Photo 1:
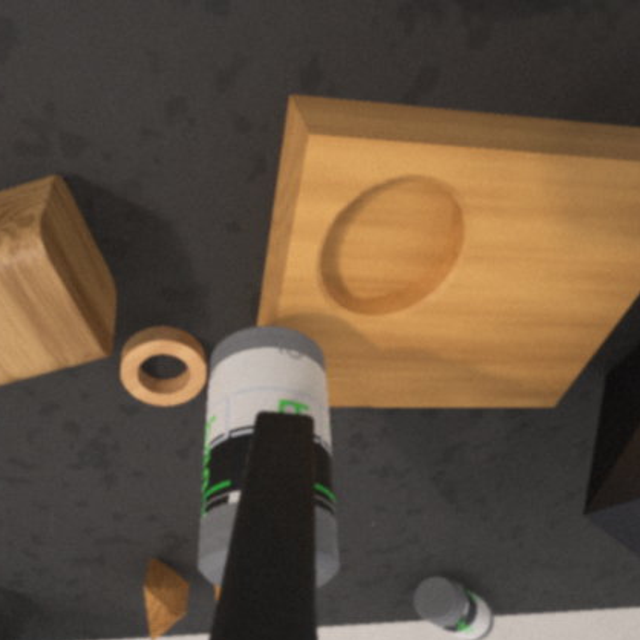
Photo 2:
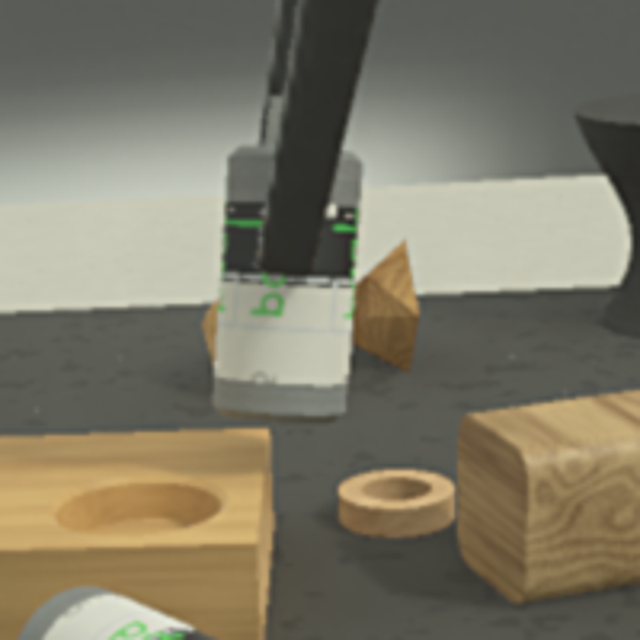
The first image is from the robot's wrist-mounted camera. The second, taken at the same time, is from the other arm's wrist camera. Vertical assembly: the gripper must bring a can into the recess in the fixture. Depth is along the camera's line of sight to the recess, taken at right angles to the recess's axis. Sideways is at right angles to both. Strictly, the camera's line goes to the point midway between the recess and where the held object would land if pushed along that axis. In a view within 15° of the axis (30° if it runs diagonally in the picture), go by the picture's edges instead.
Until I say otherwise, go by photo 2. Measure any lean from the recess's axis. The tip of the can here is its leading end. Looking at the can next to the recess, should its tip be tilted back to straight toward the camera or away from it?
Its tip should be tilted back away from the camera.

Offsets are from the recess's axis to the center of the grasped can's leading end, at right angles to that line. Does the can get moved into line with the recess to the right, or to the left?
left

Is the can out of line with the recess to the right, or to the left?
right

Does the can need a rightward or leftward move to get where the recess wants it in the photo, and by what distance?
Leftward, 29.7 mm

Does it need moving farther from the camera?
No.

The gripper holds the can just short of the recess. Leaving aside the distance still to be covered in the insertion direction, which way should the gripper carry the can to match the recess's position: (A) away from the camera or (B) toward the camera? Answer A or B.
B

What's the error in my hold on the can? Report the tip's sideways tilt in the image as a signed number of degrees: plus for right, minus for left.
-6.6°

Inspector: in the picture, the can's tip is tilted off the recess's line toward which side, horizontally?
Left
